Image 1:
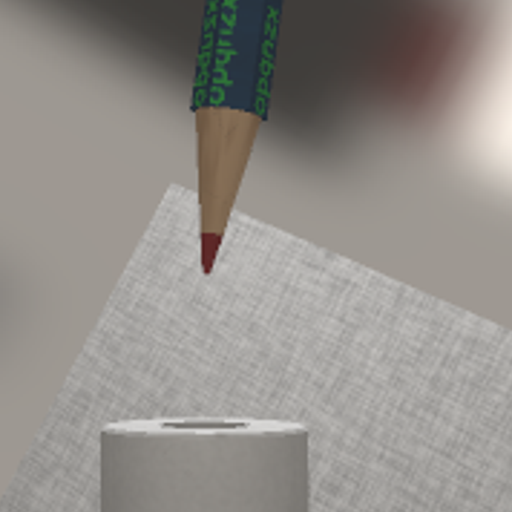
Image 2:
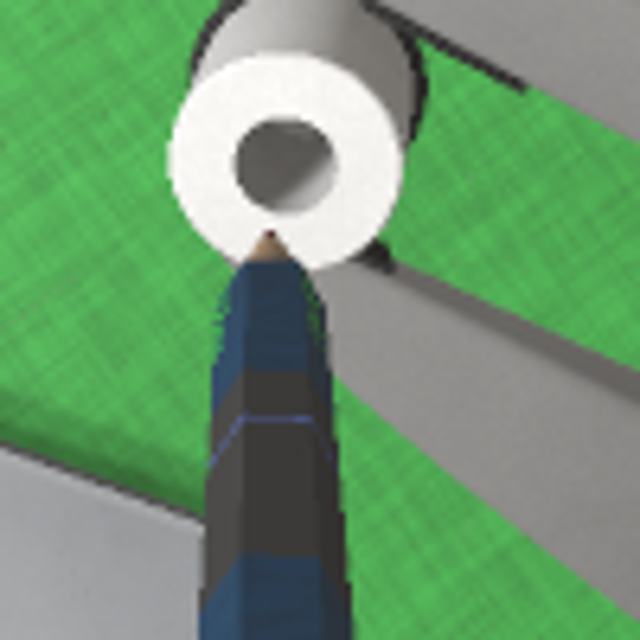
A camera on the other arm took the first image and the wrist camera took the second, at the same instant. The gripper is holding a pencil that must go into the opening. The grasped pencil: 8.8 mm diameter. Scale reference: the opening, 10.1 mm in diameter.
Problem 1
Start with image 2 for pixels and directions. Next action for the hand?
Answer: Swing the pencil's rear end 4.9° left and 6.8° to the far side, pivoting on its leading end. Then slide it straight in.
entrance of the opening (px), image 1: (204, 425)
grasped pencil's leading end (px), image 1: (206, 274)
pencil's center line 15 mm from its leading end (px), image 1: (224, 143)
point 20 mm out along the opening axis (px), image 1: (204, 246)
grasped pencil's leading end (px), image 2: (269, 234)
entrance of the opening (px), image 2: (285, 166)
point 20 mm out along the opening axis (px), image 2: (263, 249)
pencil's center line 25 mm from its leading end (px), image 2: (271, 334)
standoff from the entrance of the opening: 16.8 mm
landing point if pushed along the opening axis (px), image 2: (288, 165)
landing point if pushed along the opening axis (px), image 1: (206, 425)
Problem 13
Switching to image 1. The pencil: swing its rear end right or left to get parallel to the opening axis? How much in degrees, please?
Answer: 8.0° left
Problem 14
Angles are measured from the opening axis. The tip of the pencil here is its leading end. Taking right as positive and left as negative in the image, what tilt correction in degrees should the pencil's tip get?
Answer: 8.0°
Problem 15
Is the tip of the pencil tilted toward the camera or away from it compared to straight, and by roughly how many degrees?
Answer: Away from the camera, 2.5°
